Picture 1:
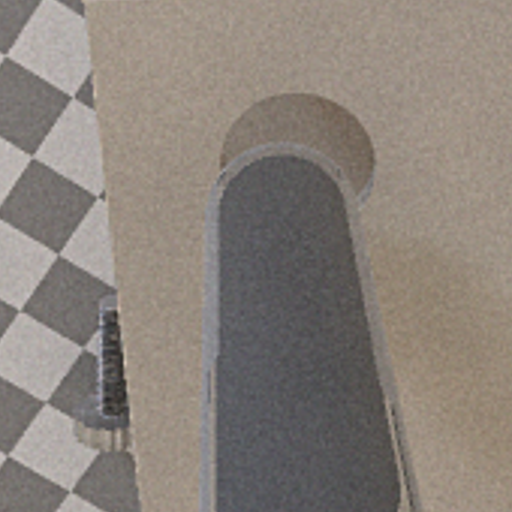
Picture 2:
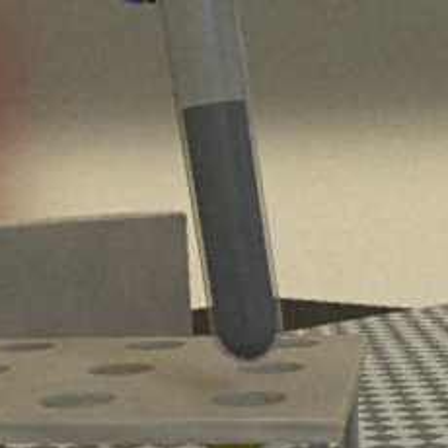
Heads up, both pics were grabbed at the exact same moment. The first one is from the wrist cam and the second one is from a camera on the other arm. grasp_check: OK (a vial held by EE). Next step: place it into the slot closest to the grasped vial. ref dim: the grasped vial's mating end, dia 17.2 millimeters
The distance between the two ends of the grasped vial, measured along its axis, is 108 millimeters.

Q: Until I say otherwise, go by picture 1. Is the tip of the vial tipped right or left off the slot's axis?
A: Left

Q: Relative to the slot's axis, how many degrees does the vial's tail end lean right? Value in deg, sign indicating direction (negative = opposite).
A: 6

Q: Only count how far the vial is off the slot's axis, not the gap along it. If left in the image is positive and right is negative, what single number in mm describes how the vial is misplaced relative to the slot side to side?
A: +2 mm

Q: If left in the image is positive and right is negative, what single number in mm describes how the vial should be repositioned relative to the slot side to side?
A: -2 mm
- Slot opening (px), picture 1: [297, 166]
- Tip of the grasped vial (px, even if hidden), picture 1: [279, 188]
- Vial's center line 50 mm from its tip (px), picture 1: [302, 429]
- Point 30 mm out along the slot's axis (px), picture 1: [279, 280]
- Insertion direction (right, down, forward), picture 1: [0.00, -0.26, 0.96]
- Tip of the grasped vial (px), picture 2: [252, 361]
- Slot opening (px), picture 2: [248, 398]
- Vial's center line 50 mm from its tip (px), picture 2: [219, 148]
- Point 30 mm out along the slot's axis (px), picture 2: [243, 274]
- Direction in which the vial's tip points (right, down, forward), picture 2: [0.14, 0.96, 0.23]
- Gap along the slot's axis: 9 mm
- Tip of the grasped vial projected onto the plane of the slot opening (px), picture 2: [253, 399]
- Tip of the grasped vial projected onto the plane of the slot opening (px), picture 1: [284, 157]

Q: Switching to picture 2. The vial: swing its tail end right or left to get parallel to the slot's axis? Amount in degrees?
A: Right, 6°

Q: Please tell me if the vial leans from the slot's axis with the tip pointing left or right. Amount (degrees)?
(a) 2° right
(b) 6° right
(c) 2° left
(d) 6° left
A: b
